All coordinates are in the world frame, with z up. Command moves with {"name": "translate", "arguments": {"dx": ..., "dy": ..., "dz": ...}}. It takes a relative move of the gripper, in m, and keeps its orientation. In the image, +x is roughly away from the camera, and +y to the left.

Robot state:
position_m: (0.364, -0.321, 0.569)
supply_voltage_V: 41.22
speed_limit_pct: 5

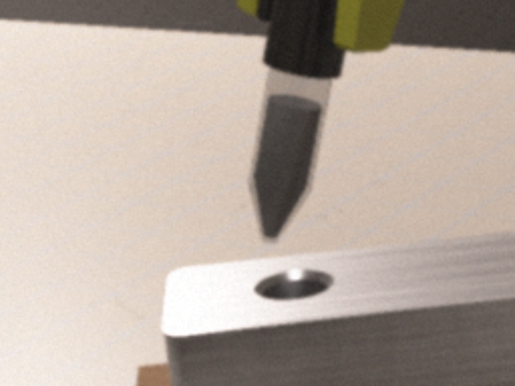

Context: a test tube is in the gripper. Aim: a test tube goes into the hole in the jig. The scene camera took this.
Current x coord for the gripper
0.364
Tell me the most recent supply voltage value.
41.22 V
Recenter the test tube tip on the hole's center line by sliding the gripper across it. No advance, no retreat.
{"name": "translate", "arguments": {"dx": 0.003, "dy": -0.003, "dz": 0.000}}
